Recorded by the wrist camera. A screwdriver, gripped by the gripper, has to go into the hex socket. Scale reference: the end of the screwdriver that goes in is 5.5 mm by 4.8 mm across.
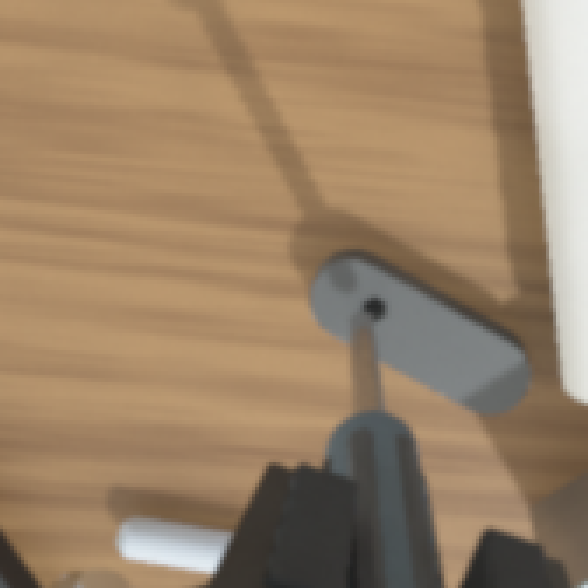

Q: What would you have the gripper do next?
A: Swing the screwdriver's rear end 6° to the left and 2° nearer to the camera, pivoting on its leading end. Turn it 9° clockwise, as seen from its rear end. Move the screwdriver 2.2 mm to the right and 1.0 mm nearer to the camera. Then guide it straight in.
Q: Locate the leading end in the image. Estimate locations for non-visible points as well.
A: (361, 321)
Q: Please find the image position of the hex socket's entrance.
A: (374, 309)
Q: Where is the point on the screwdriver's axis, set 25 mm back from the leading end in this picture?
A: (365, 371)
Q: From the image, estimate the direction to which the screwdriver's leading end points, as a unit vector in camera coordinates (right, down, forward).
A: [-0.10, -0.27, 0.96]
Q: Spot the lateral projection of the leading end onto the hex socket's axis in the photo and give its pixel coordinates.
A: (373, 319)
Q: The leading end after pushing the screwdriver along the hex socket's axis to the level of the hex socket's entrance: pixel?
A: (363, 311)
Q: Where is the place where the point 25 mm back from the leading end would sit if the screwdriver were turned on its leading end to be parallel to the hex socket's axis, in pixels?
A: (353, 365)
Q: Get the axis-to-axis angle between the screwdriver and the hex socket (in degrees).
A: 6
